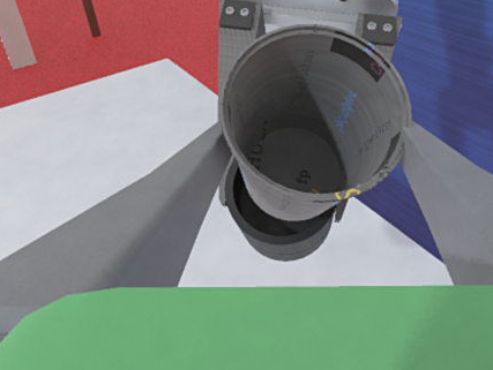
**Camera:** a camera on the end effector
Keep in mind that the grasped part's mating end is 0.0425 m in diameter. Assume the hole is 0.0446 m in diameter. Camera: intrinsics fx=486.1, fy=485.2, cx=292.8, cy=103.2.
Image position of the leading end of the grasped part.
(293, 171)
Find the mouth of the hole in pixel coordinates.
(281, 186)
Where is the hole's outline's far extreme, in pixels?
(276, 140)
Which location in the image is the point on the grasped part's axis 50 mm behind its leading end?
(308, 128)
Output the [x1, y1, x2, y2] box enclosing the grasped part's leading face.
[244, 126, 341, 220]
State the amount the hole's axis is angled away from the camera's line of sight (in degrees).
16°
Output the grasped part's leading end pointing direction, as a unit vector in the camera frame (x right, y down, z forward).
[-0.10, 0.42, 0.90]
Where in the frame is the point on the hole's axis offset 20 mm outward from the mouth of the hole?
(279, 173)
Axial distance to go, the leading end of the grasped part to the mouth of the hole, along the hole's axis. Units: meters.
0.0121 m
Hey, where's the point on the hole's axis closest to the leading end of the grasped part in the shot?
(280, 178)
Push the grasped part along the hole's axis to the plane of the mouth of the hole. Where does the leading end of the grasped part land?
(293, 179)
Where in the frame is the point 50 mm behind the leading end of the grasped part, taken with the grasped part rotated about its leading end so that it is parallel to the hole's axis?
(290, 128)
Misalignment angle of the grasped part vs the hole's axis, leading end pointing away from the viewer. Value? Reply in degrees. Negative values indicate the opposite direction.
1
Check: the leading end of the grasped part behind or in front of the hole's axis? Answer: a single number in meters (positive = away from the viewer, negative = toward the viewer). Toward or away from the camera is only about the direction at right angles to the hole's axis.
0.0025
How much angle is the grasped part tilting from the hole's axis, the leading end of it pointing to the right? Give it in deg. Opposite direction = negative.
-7
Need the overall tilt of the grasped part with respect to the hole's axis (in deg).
7°
